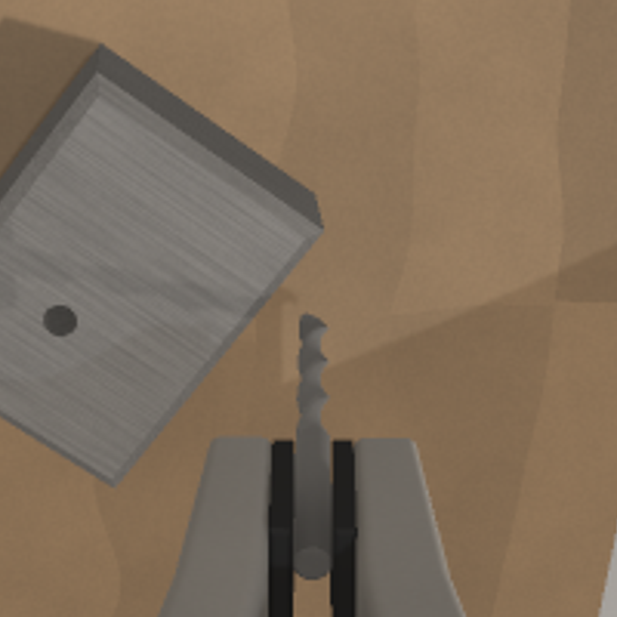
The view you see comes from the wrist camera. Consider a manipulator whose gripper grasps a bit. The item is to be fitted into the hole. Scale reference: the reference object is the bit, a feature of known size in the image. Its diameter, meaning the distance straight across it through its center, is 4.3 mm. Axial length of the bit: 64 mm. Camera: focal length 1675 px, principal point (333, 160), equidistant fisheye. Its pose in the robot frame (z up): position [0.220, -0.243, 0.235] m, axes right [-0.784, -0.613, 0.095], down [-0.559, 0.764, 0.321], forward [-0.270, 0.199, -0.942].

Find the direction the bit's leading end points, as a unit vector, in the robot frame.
[-0.07, -0.06, -1.00]

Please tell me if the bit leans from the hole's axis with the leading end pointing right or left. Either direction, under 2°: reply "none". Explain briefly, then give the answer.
Leading end at (313, 322)
50 mm back along its center line: (312, 502)
If it were straight, that would be at (350, 499)
The difference has a component of 37.3 px left
At about 8.64 px/mm, that's 37.3 / 8.64 = 4.3 mm
Its rear end leans asin(4.3 / 50) = 5° that way, so its leading end points right
Final answer: right

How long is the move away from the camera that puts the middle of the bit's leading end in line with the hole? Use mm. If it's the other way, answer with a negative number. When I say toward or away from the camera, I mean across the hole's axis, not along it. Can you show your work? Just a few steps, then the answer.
Leading end at (313, 322), hole at (60, 320)
Gap along the axis ≈ 0.3 mm
Pushed straight in, it lands at (313, 321)
Its miss has a component of 9.0 px away from the camera
Scale that way ≈ 6.42 px/mm
Offset = 9.0 / 6.42 = 1.4 mm
Final answer: -1.4

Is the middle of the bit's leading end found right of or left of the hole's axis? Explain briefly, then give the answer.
Leading end at (313, 322), hole at (60, 320)
Gap along the axis ≈ 0.3 mm
Pushed straight in, it lands at (313, 321)
Its miss has a component of 253.6 px right
Scale that way ≈ 7.04 px/mm
Offset = 253.6 / 7.04 = 36.0 mm
Final answer: right

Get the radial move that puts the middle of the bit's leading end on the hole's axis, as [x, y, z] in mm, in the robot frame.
[29.3, 21.0, 0.0]

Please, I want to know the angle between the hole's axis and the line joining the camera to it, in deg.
24°
